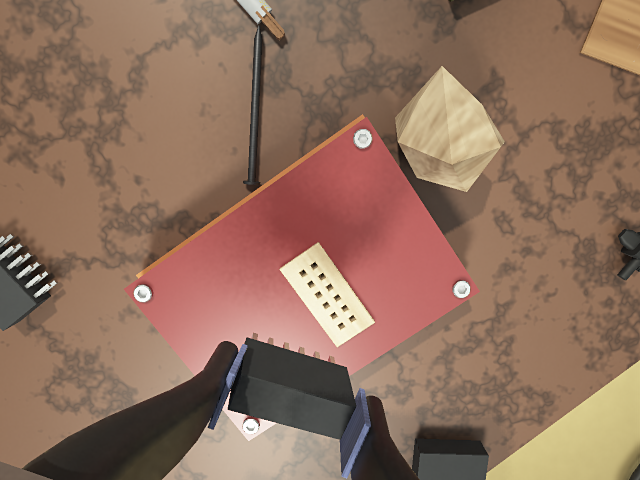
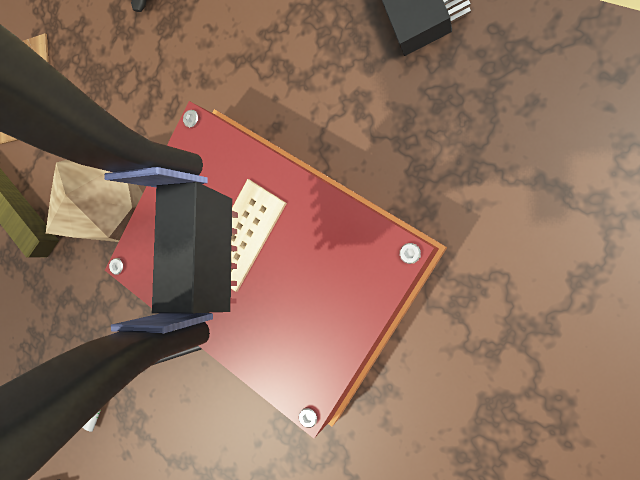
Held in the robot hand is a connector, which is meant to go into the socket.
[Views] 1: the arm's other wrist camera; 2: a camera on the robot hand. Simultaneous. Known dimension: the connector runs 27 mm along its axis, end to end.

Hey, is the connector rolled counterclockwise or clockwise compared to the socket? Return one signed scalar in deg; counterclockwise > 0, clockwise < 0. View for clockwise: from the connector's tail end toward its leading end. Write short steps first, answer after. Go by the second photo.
Across its leading end, its midline runs from [226, 303] to [227, 213]
Matched to the socket, that would run from [203, 296] to [250, 219]
So it's rolled about 34° counterclockwise
So: 34
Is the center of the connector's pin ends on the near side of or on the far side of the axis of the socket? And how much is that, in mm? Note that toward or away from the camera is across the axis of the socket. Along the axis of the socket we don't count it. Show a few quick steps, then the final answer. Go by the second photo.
The second photo: leading end at [227, 258], socket at [240, 235]
The first photo: leading end at [290, 353], socket at [328, 296]
Let g be the gap along the axis, d the offset away from the second photo's camera, and s the offset downward in the second photo
s ≈ 7.6 mm
In the second photo it looks 3.6 mm out along the axis: 0.49 g + 0.87 d - 0.04 s = 3.6
In the first photo it looks 16.8 mm out along the axis: 0.3 g - 0.82 d - 0.48 s = 16.8
Solving: g = 31.7 mm, d = -13.3 mm
So: 13.3 mm to the near side
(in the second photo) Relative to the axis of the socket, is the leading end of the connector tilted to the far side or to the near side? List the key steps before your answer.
If it were straight, the connector would be seen about 31° from end-on
It's seen about 28° from end-on
Its tail end leans 31 - 28 = 3° to the near side, so its leading end points to the far side
So: Far side
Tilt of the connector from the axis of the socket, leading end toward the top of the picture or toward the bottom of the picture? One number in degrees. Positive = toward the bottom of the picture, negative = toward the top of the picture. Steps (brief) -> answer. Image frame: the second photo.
Leading end at [227, 258]
20 mm back along its center line: [190, 250]
If it were straight, that would be at [185, 258]
The difference has a component of 8.3 px toward the top of the picture
At about 3.92 px/mm, that's 8.3 / 3.92 = 2.1 mm
Its tail end leans asin(2.1 / 20) = 6° that way, so its leading end points toward the bottom of the picture
So: 6
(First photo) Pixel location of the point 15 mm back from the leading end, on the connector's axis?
[291, 381]
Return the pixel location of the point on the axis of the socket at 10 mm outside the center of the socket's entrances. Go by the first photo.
[328, 305]
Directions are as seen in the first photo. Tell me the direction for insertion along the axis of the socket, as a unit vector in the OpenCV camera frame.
[-0.02, -0.20, 0.98]
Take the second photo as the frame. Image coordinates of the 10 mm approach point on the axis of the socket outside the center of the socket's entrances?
[226, 234]
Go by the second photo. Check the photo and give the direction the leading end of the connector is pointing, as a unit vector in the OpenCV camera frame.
[0.26, 0.12, 0.96]
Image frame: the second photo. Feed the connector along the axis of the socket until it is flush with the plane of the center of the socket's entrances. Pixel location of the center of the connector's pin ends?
[272, 257]
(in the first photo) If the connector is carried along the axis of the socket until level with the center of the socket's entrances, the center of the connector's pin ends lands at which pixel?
[295, 318]
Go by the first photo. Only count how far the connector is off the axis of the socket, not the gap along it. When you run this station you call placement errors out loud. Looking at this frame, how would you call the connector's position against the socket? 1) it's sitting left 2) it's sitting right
1
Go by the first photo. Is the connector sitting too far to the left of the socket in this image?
Yes
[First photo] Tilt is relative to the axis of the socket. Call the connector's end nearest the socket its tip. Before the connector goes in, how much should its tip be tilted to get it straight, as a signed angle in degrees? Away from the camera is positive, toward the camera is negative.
+6°
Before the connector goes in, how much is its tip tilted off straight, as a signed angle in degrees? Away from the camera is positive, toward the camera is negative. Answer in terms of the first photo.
-6°
